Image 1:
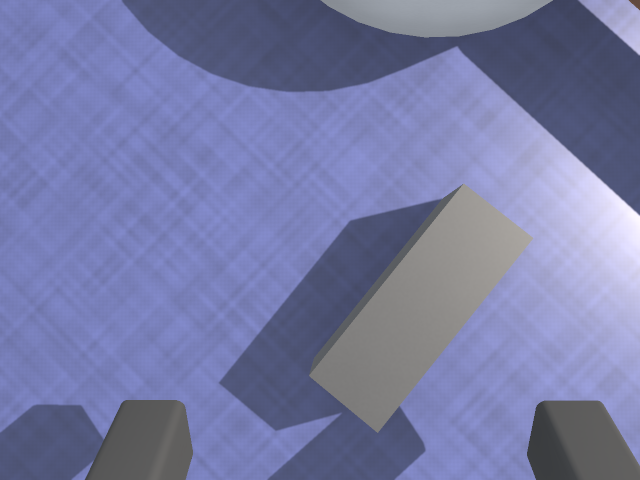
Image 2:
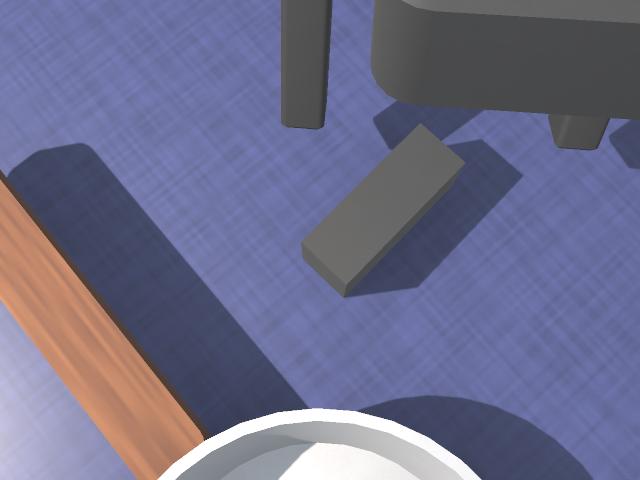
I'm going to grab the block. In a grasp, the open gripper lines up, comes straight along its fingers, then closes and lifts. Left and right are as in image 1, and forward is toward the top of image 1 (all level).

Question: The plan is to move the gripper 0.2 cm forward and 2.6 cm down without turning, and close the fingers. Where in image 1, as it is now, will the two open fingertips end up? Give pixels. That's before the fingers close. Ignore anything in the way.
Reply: (218, 391) and (497, 391)

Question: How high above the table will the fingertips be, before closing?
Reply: 0.9 cm

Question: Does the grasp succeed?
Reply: No.

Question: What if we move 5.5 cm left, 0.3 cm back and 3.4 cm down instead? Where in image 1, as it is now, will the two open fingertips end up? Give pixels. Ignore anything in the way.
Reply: (27, 402) and (286, 402)
